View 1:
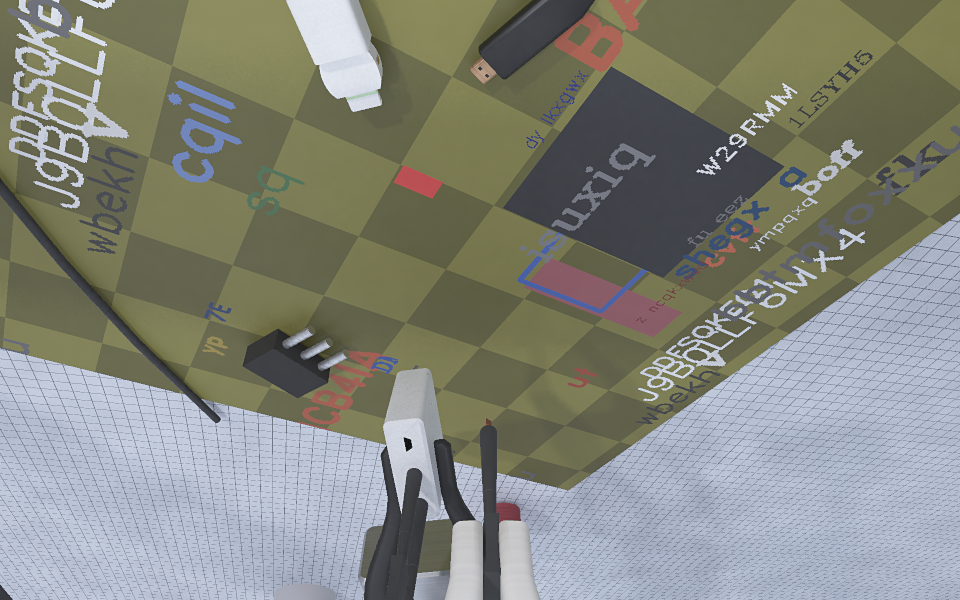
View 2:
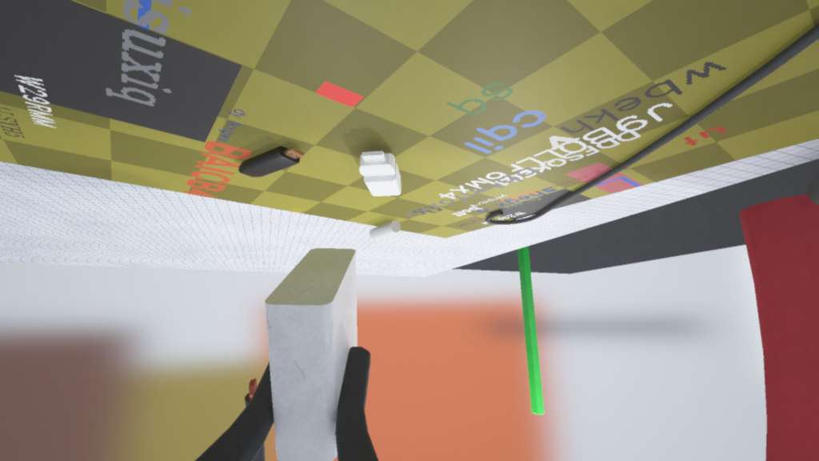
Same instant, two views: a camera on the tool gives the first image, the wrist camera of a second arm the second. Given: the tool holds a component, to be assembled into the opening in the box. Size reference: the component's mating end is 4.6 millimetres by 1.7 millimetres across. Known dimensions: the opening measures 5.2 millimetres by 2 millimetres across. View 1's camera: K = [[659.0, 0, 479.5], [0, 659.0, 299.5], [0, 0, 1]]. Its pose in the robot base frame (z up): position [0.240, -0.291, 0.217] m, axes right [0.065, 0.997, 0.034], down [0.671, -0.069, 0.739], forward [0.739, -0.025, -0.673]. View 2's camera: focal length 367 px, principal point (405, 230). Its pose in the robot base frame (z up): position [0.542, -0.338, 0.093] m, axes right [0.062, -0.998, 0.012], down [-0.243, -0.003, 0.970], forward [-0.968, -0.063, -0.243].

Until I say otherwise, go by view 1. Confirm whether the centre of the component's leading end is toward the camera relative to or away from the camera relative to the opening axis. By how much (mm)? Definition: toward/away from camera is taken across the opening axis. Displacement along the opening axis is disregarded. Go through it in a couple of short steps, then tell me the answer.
View 1: leading end at (488, 424), opening at (408, 444)
View 2: leading end at (252, 382), opening at (330, 377)
Let g be the gap along the axis, d the offset away from view 1's camera, and s the offset to the right in view 1
s ≈ 24.3 mm
In view 1 it looks -9.6 mm out along the axis: 0.55 g + 0.83 d - 0.09 s = -9.6
In view 2 it looks -1.3 mm out along the axis: 0.82 g + 0.57 d + 0.01 s = -1.3
Solving: g = 8.0 mm, d = -14.2 mm
=> toward, 14.2 mm
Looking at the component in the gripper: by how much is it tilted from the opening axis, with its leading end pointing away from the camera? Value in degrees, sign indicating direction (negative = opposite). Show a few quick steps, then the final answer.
Leading end at (488, 424)
50 mm back along its center line: (490, 537)
If it were straight, that would be at (490, 537)
The difference has a component of 0.0 px toward the camera
At about 3.51 px/mm, that's 0.0 / 3.51 = 0.0 mm
Its back end leans asin(0.0 / 50) = 0° that way
=> 0
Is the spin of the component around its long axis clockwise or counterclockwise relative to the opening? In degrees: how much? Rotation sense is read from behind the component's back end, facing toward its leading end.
clockwise, 12 deg
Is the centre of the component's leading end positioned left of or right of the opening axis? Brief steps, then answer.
Leading end at (488, 424), opening at (408, 444)
Gap along the axis ≈ 8.2 mm
Pushed straight in, it lands at (487, 410)
Its miss has a component of 76.3 px right
Scale that way ≈ 3.15 px/mm
Offset = 76.3 / 3.15 = 24.2 mm
=> right
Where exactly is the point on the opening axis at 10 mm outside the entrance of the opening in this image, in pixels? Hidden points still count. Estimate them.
(405, 462)
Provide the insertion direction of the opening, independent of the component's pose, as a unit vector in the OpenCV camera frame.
[0.00, -0.35, 0.94]
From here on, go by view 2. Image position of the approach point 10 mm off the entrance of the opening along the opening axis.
(331, 407)
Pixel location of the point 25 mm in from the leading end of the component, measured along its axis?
(258, 447)
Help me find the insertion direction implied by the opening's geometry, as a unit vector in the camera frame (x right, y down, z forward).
[0.02, -0.97, -0.23]
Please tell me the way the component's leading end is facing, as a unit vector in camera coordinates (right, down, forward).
[0.02, -0.97, -0.23]
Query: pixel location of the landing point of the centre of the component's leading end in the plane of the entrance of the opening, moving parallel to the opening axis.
(250, 359)
